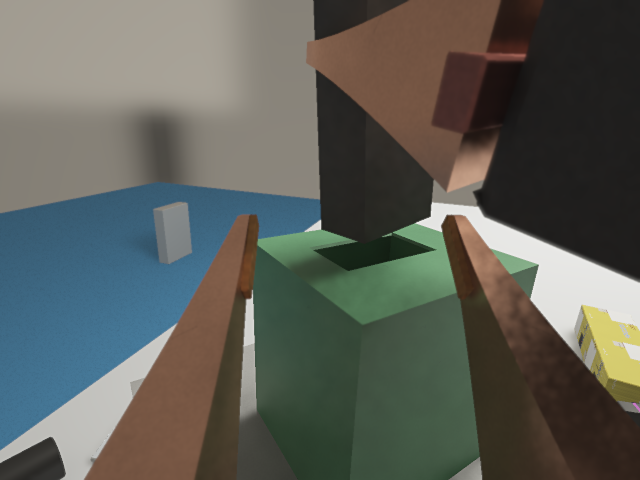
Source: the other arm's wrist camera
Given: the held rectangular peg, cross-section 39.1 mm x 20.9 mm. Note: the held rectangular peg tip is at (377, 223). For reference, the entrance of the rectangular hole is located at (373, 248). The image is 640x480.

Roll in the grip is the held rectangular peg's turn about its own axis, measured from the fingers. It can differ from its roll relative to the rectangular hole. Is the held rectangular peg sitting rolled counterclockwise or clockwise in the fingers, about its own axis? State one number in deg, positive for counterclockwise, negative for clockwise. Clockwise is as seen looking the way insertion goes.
2.6

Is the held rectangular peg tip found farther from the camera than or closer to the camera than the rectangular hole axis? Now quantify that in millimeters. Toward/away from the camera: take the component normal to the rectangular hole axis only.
Closer, 0.7 mm

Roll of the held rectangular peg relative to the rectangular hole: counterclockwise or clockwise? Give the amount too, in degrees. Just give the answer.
Counterclockwise, 9.6 degrees

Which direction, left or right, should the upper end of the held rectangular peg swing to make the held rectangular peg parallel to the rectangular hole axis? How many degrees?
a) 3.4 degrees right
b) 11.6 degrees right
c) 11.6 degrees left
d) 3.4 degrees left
a

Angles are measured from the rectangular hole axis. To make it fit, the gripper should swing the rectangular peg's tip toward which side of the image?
Left

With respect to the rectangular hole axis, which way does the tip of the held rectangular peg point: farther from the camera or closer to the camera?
Farther

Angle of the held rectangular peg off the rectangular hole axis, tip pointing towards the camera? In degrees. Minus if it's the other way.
-2.8
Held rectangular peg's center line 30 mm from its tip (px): (379, 141)
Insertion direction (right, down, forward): [-0.03, 0.95, 0.32]
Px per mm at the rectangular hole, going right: 2.6
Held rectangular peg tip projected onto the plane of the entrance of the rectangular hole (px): (375, 249)
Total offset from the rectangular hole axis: 1.0 mm
